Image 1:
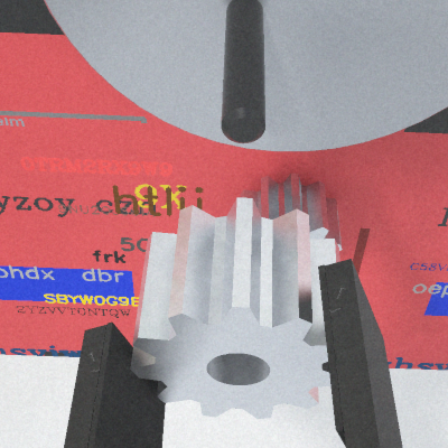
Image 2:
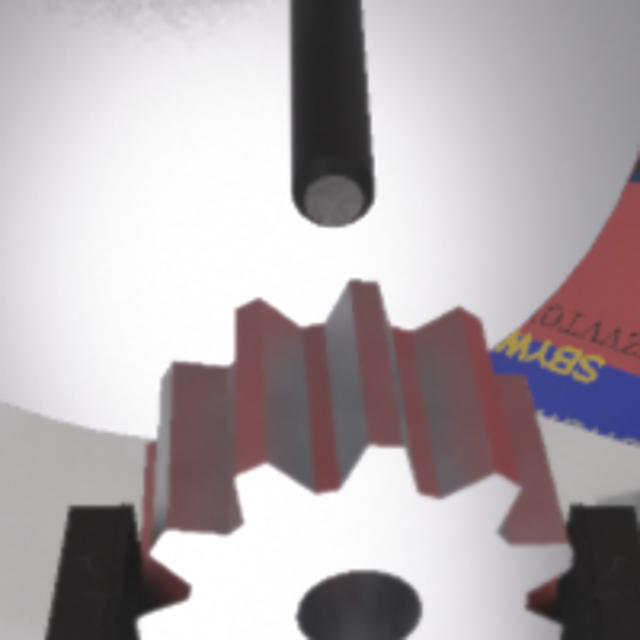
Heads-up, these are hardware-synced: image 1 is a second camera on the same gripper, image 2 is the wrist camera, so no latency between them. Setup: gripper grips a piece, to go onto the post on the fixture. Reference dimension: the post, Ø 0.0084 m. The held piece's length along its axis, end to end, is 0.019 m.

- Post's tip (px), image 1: (243, 130)
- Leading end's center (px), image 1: (242, 266)
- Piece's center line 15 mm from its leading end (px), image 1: (239, 347)
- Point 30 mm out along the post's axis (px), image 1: (241, 247)
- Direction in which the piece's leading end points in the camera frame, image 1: [0.04, -0.80, 0.60]
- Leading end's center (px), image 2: (341, 440)
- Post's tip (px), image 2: (333, 200)
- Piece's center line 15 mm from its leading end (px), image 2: (355, 575)
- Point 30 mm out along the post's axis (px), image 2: (341, 408)
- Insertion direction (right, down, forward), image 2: [-0.03, -0.71, 0.71]
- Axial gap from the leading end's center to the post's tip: 33.9 mm
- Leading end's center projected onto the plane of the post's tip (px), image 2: (332, 200)
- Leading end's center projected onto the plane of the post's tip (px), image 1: (244, 130)
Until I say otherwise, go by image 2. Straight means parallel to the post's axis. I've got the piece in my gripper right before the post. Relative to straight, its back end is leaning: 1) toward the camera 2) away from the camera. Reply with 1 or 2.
1
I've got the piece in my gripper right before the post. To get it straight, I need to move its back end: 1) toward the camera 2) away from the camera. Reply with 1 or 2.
2
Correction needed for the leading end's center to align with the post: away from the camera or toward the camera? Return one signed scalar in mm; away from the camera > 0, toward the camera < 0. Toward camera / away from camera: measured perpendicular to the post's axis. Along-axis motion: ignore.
0.1
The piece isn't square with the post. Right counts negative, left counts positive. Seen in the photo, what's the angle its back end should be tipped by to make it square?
2.4°
